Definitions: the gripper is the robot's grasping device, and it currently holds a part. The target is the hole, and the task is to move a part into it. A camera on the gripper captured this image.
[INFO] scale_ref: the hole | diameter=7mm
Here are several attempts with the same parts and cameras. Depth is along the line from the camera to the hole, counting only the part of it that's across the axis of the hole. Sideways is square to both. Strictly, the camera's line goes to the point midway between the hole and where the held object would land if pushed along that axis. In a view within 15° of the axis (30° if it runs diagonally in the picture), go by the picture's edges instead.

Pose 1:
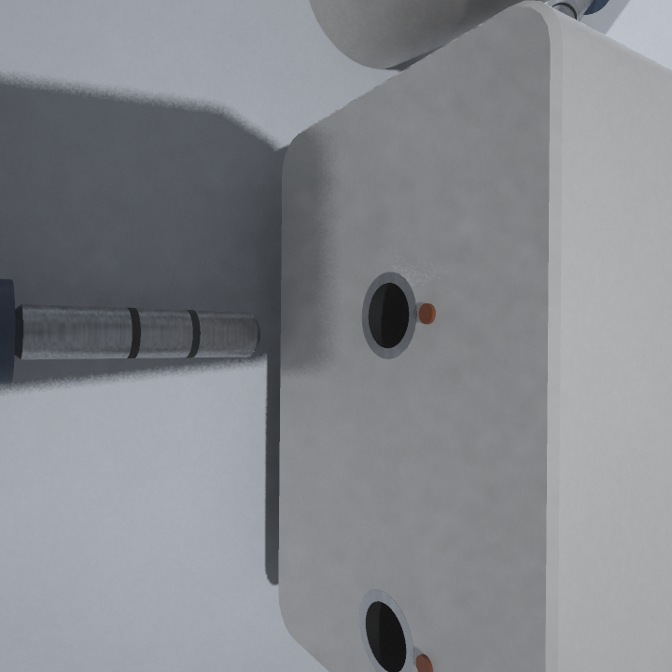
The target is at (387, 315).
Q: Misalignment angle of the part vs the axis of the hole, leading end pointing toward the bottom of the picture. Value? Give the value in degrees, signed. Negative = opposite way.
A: 0
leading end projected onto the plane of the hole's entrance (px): (272, 334)
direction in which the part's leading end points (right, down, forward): [0.84, 0.01, 0.55]

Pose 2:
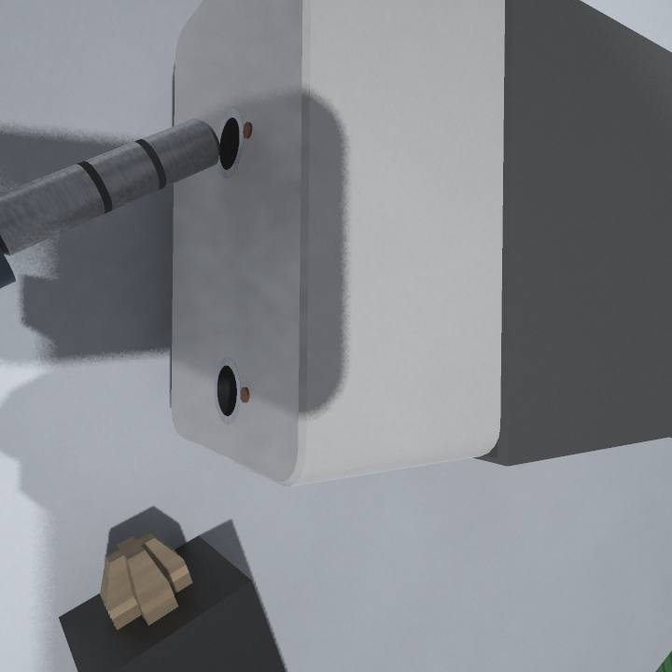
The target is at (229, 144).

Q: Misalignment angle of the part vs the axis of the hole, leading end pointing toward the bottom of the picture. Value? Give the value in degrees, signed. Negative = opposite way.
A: -29
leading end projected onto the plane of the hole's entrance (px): (229, 143)
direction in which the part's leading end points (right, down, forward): [0.73, -0.51, 0.46]

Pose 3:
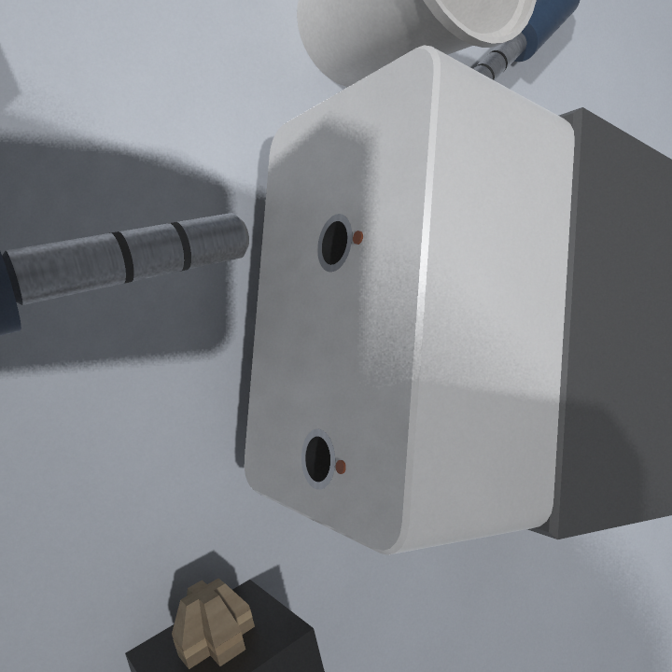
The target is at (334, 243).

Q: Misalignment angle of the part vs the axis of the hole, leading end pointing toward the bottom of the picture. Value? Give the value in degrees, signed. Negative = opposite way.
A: -20
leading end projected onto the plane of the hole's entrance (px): (333, 254)
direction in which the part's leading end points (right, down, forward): [0.80, -0.27, 0.54]

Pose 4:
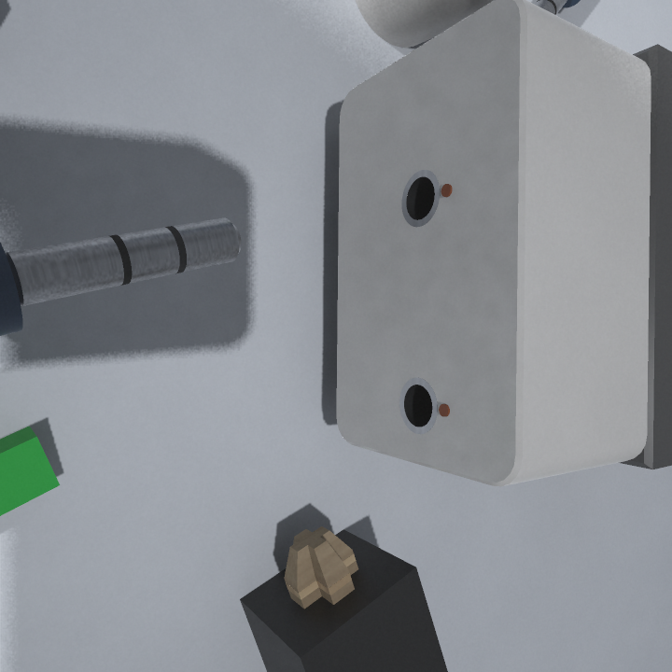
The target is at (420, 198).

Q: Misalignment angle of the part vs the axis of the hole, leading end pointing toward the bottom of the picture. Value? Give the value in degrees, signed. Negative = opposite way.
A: -14
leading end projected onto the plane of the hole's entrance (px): (391, 256)
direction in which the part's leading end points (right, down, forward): [0.76, -0.26, 0.59]

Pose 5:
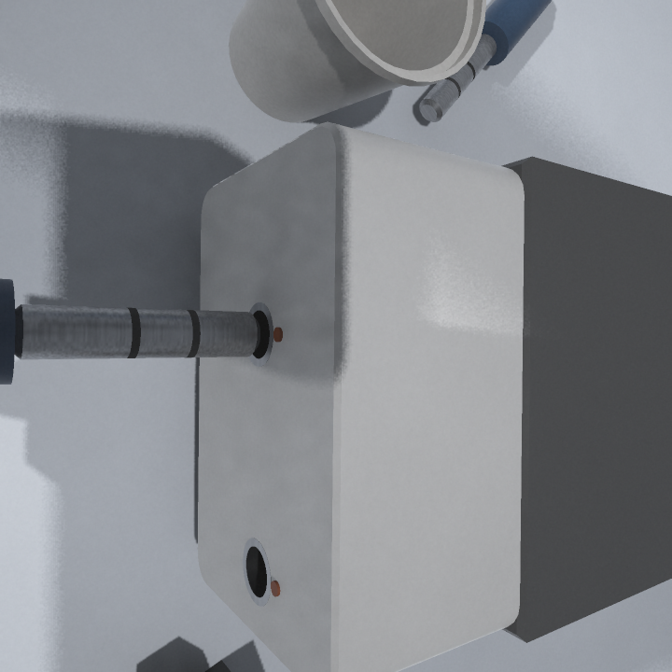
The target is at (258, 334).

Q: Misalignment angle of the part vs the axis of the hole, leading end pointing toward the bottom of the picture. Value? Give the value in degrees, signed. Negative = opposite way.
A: 0
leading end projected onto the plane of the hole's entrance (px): (258, 334)
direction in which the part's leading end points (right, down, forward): [0.84, 0.01, 0.55]

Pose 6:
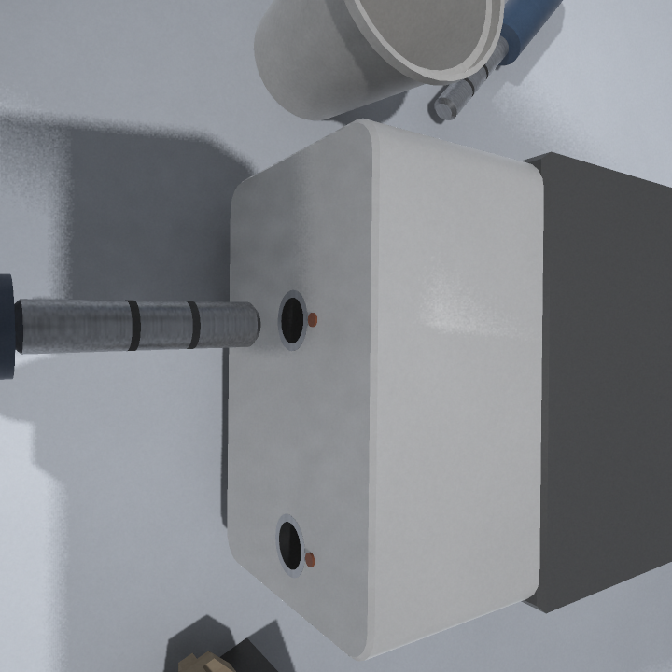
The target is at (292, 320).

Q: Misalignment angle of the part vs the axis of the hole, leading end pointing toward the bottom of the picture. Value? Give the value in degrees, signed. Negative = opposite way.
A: -2
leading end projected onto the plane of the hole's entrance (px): (296, 325)
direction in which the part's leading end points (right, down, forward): [0.84, -0.02, 0.55]
